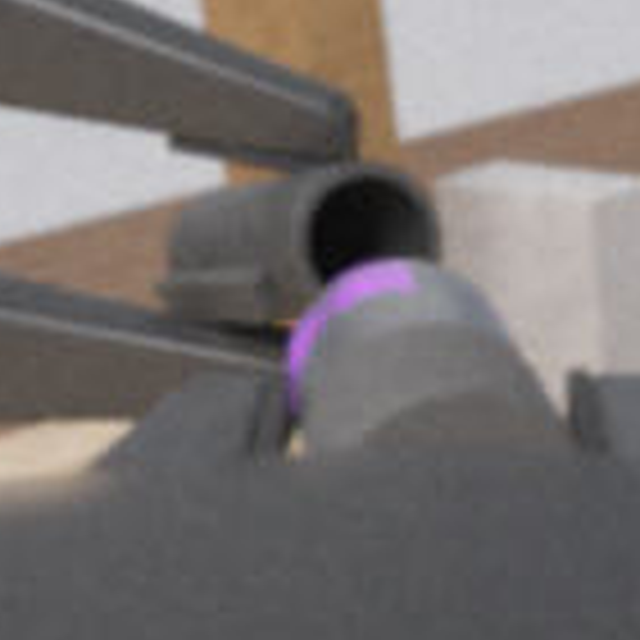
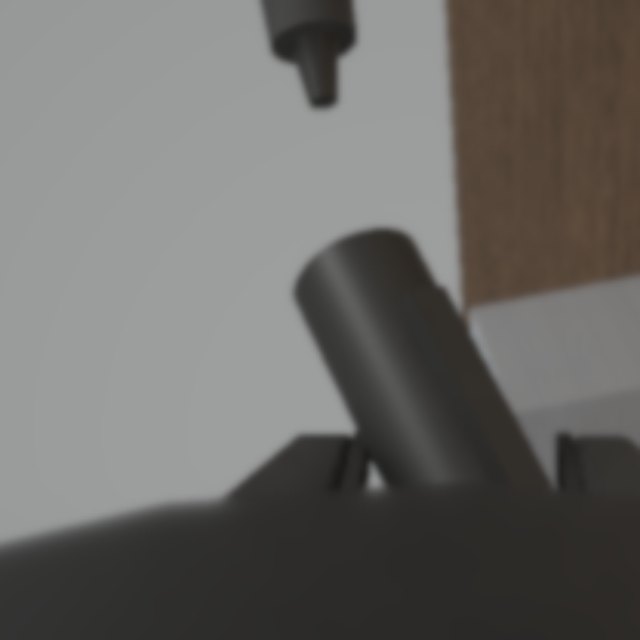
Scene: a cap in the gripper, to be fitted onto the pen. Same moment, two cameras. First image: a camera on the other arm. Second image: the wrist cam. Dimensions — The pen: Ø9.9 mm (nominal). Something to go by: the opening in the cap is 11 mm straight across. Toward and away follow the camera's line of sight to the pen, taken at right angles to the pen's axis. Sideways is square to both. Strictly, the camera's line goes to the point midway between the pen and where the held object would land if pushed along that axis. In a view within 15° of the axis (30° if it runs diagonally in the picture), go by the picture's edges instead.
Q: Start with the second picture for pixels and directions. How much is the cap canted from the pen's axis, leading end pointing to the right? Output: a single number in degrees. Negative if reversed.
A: -15

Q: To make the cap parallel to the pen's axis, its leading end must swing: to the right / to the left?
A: Right

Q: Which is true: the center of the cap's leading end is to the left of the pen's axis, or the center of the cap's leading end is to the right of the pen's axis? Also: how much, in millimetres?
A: 0.3 mm right

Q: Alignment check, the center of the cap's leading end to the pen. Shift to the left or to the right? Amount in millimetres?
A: 0.3 mm left

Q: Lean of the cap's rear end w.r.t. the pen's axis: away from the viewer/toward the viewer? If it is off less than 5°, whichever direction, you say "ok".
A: Toward

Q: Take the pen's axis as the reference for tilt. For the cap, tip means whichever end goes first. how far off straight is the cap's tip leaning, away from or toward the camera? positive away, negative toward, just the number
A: +13°

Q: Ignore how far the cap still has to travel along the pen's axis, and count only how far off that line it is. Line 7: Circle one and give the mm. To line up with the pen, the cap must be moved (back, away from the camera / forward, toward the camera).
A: Forward, toward the camera, 1.7 mm
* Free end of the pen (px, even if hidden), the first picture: (372, 299)
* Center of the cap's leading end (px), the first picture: (369, 241)
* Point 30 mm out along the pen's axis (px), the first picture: (333, 202)
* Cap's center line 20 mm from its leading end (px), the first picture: (300, 247)
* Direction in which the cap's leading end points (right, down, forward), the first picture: [0.33, 0.04, -0.94]
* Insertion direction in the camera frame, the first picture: [0.12, 0.32, -0.94]
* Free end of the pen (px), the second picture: (323, 102)
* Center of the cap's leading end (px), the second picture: (354, 271)
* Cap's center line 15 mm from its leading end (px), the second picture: (415, 391)
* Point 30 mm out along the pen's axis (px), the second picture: (369, 387)
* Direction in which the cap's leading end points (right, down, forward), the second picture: [-0.41, -0.81, 0.41]
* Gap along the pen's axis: 17.5 mm
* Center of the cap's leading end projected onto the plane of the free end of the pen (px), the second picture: (328, 109)
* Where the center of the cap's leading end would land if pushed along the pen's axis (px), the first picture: (394, 302)
